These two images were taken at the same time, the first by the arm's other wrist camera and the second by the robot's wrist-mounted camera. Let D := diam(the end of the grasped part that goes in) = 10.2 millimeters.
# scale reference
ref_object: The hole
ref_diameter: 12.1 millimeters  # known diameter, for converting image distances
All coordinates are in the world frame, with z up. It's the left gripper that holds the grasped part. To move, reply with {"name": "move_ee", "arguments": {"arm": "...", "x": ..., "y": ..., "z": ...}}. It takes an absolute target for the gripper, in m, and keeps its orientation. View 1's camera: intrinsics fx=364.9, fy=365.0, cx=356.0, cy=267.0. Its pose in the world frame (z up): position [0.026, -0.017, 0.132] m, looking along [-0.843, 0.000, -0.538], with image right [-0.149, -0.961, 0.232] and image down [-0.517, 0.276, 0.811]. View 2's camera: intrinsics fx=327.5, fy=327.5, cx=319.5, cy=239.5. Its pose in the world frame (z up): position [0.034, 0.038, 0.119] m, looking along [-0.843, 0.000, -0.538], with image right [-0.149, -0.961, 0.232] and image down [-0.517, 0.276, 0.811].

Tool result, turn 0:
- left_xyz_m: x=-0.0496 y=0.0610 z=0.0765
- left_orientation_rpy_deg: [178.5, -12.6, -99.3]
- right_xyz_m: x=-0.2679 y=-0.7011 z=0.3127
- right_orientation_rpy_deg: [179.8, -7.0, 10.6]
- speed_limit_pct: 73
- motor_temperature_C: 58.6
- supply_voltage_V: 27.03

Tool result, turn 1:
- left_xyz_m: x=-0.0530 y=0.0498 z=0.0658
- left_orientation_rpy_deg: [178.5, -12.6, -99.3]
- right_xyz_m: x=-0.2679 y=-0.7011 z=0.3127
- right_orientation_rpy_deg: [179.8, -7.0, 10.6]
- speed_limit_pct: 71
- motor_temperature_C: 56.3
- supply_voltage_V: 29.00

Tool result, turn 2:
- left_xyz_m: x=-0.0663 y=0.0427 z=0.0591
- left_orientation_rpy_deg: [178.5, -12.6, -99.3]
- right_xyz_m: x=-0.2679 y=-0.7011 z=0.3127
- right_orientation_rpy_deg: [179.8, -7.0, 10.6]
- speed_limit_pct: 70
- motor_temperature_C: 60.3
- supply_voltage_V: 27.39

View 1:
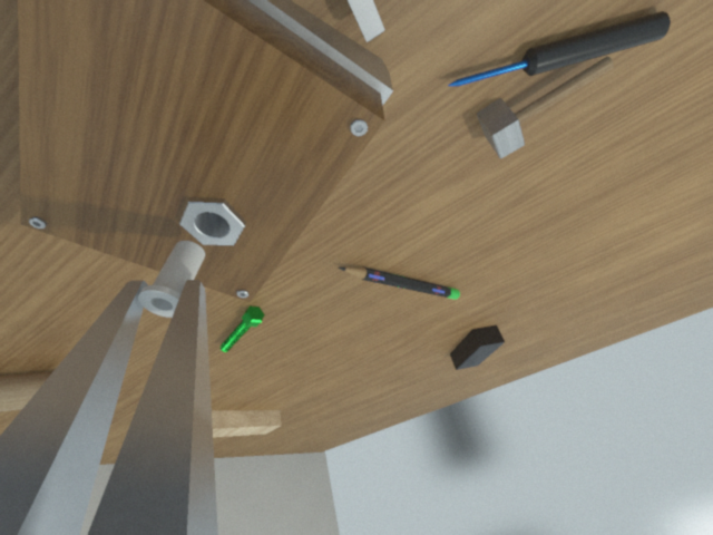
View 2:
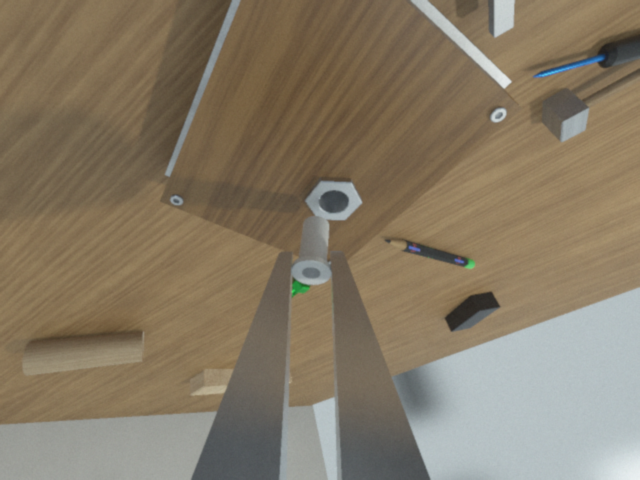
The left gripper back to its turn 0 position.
{"name": "move_ee", "arguments": {"arm": "left", "x": -0.0496, "y": 0.0610, "z": 0.0765}}
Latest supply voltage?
27.39 V
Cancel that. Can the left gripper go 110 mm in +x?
{"name": "move_ee", "arguments": {"arm": "left", "x": 0.0437, "y": 0.0427, "z": 0.0591}}
